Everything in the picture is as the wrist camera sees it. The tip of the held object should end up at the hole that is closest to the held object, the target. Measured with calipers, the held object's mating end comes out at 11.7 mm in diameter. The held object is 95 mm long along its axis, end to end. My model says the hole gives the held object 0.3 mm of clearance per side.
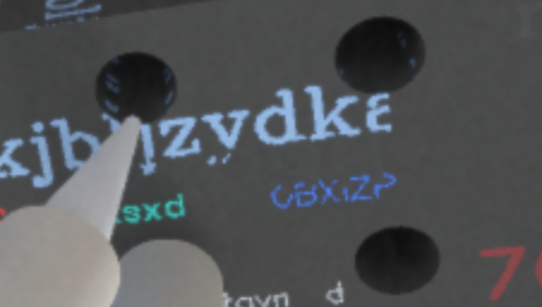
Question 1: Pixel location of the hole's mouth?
(135, 89)
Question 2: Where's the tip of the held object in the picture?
(133, 123)
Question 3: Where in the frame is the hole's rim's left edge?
(94, 89)
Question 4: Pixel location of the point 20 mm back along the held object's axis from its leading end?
(94, 192)
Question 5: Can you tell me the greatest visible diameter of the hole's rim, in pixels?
83
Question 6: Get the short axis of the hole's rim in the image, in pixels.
73
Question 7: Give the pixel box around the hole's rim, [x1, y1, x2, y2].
[94, 51, 177, 125]
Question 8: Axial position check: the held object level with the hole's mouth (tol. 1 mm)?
no
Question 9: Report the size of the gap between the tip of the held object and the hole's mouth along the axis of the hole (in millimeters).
7.2
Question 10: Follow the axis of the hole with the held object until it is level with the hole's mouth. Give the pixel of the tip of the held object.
(133, 103)
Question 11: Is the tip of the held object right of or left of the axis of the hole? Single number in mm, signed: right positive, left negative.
-0.4
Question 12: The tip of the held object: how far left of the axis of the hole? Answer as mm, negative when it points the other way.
0.4
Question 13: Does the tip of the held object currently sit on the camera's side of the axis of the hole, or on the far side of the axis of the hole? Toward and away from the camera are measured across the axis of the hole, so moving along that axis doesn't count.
far side
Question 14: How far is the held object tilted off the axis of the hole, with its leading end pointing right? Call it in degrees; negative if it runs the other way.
15
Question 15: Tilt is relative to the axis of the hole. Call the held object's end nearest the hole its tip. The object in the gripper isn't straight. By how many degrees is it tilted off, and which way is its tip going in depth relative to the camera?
4°, tip toward the camera
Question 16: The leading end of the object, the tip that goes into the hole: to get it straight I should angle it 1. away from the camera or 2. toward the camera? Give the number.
1
